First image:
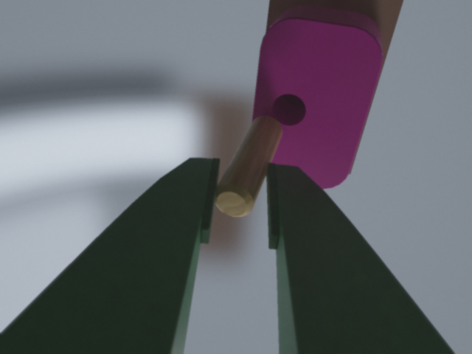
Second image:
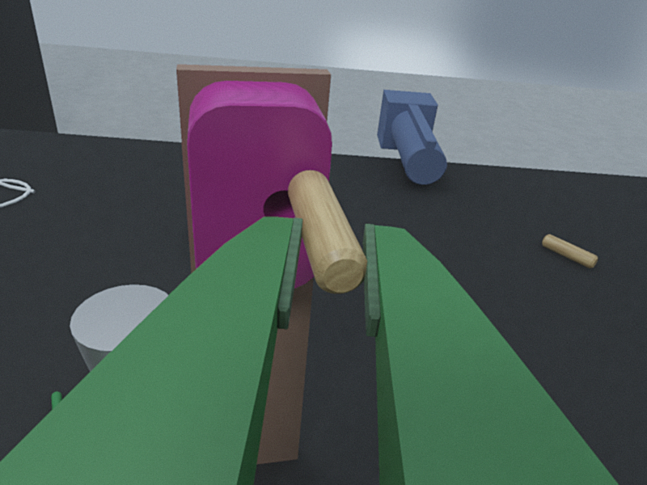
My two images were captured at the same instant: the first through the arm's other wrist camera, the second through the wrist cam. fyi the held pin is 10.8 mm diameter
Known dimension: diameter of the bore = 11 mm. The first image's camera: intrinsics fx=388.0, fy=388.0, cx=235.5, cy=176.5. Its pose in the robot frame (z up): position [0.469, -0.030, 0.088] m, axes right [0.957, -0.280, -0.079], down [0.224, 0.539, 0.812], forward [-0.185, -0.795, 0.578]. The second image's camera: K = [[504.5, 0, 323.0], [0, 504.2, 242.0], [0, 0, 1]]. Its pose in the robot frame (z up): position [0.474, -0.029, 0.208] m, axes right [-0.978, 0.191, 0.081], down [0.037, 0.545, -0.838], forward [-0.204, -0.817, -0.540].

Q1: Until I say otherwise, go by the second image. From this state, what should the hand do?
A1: Tilt the held pin's rear end 2° farther from the camera, pivoting on its tip. Move the held pin 7.7 mm left and 4.9 mm farther from the camera. Then slide it straight in.

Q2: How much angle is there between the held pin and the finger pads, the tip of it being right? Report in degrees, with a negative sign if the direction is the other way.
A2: -14

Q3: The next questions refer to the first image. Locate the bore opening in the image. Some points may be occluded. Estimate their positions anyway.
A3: (288,110)

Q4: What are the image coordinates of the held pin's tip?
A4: (267,128)

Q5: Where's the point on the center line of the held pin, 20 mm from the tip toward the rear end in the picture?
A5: (252,160)

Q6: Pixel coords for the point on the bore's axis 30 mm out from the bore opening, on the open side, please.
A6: (269,156)

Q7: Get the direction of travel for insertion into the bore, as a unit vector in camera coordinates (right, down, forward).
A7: [0.28, -0.54, 0.79]

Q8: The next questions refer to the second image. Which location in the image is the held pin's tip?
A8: (307,187)

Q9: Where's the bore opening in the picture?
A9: (283,208)

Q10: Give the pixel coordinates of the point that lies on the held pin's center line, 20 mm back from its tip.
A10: (322,224)

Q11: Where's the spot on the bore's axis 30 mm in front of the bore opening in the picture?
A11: (300,275)

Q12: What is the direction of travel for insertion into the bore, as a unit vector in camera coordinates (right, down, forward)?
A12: [-0.19, -0.54, 0.82]

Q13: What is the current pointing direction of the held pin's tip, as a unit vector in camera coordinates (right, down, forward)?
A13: [-0.20, -0.51, 0.84]

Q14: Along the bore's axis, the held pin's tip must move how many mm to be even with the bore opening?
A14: 1.7 mm

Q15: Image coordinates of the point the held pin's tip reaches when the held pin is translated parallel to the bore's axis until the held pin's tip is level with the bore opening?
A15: (306,184)

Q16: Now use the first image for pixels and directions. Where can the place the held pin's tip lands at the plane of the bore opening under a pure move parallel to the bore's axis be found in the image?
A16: (268,126)
